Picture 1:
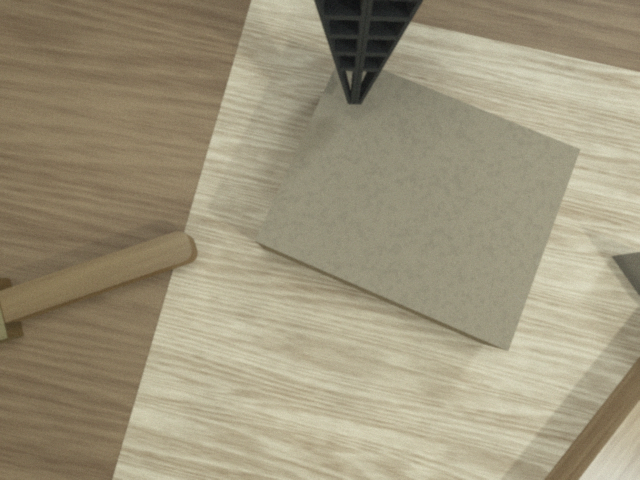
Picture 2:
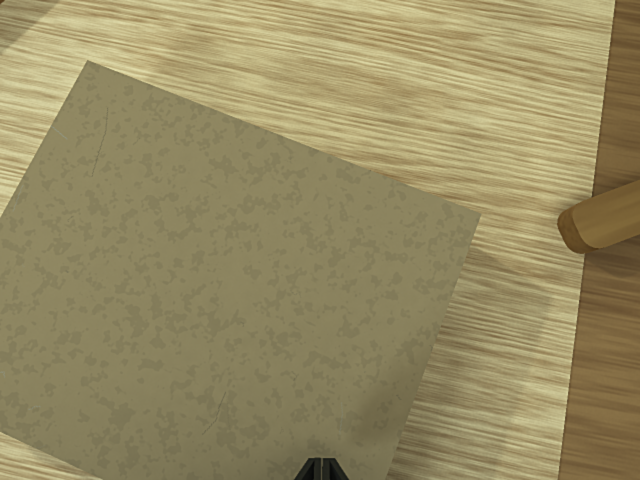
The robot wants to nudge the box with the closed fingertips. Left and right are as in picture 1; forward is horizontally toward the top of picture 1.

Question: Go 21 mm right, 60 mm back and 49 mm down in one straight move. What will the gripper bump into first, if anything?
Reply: The box
